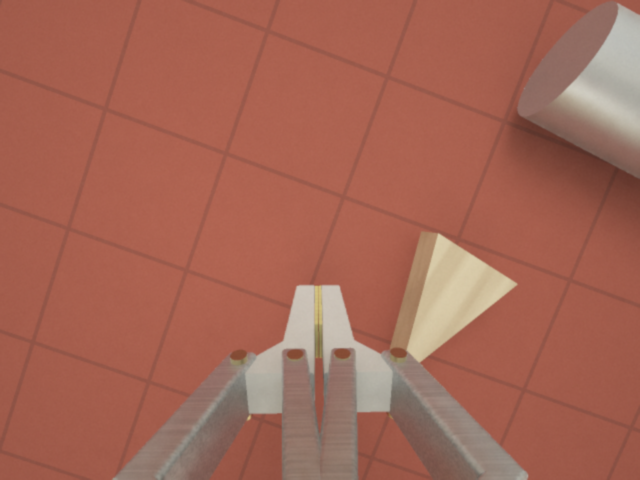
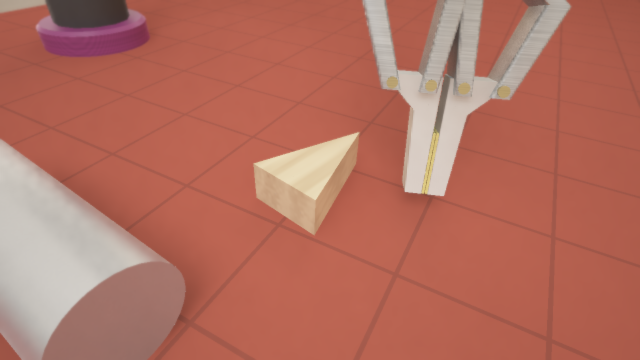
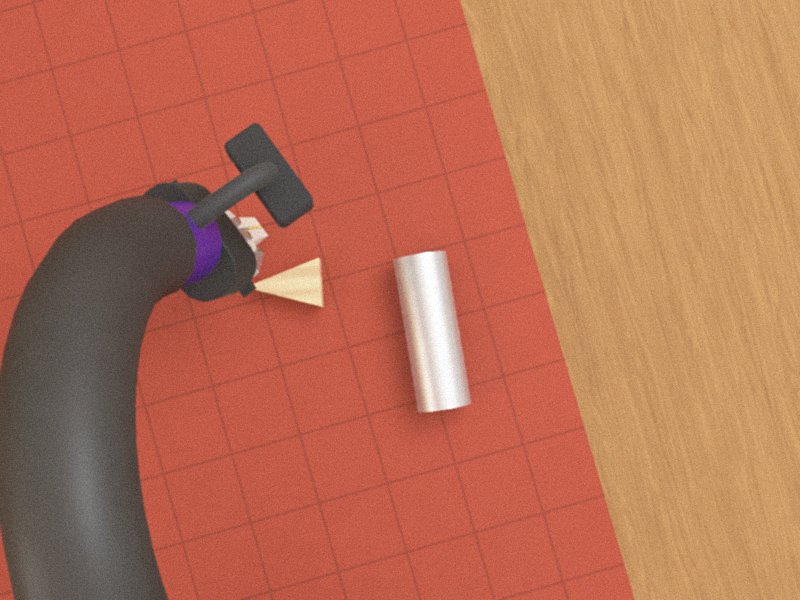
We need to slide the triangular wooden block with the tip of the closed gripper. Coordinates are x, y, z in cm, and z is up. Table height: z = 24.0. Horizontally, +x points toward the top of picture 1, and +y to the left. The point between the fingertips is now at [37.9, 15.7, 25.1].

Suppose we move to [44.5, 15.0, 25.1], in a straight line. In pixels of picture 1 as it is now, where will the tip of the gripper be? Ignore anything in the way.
[333, 137]

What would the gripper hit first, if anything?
Nothing

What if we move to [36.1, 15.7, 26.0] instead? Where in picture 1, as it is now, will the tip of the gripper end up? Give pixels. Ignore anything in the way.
[318, 348]

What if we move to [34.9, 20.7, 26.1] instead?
[189, 380]
